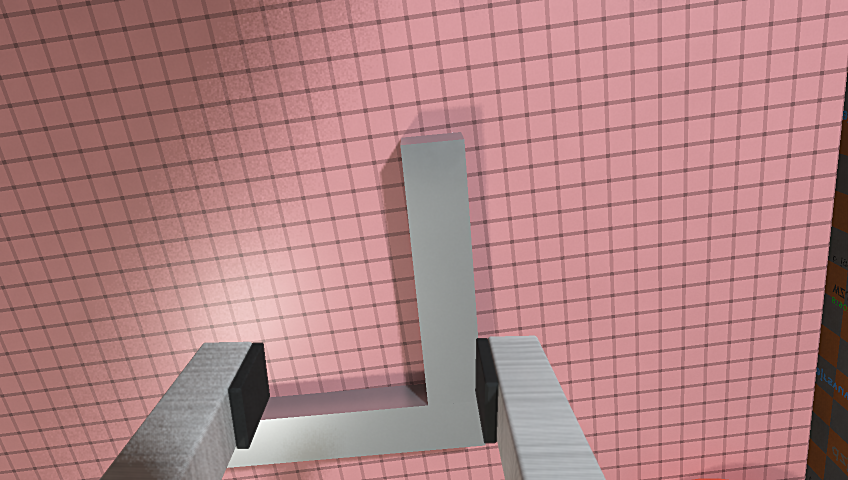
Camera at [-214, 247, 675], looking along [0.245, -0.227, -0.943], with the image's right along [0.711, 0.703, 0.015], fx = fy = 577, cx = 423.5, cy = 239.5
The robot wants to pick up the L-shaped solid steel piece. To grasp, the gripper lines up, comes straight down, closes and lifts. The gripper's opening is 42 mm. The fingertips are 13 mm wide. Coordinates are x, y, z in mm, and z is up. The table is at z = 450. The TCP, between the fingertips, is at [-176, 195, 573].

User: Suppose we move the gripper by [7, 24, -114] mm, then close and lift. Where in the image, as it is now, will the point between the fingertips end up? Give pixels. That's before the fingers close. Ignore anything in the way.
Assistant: [450, 178]

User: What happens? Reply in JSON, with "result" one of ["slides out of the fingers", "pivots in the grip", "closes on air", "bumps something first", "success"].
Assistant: {"result": "pivots in the grip"}

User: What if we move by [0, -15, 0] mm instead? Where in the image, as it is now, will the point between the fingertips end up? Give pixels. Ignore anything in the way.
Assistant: [323, 410]

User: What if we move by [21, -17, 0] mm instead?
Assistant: [388, 475]

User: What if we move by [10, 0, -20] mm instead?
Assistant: [408, 347]

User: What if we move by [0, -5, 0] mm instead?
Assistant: [354, 382]
